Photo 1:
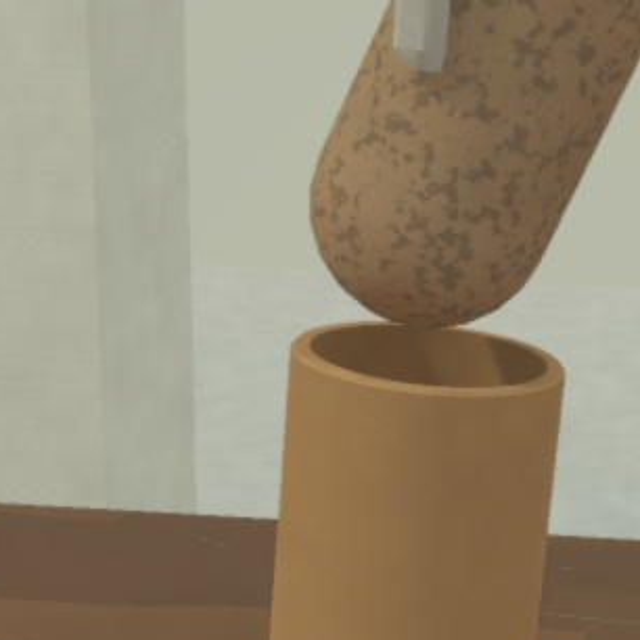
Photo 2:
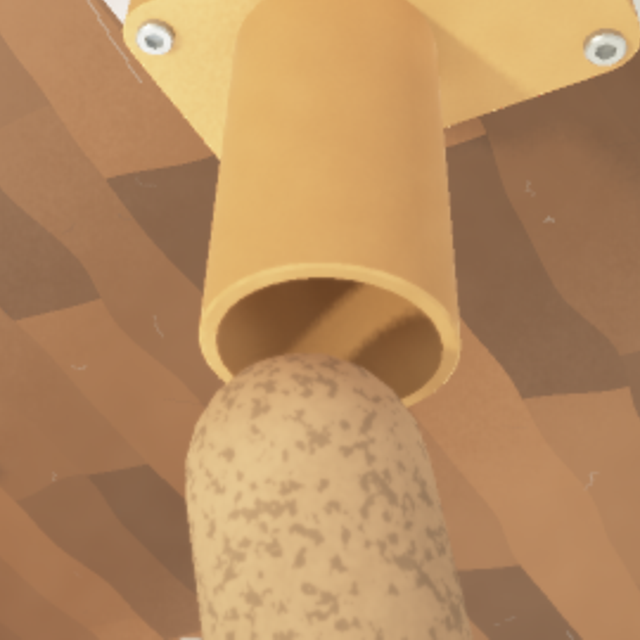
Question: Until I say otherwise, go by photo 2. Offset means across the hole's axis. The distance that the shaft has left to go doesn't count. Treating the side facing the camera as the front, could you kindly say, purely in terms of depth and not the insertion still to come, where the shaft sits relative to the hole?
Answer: In front of it
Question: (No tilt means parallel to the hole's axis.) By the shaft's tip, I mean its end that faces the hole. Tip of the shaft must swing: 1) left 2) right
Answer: 2
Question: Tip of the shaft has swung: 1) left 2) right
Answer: 1
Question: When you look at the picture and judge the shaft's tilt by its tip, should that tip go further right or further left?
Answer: The tip should go further right.
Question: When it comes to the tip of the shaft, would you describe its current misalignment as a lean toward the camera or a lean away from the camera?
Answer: Toward
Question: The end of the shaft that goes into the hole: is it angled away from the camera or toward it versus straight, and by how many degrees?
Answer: Toward the camera, 15.4°
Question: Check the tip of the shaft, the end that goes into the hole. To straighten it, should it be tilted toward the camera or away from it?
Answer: Away from it
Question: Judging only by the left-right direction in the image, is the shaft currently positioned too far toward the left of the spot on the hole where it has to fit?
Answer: Yes
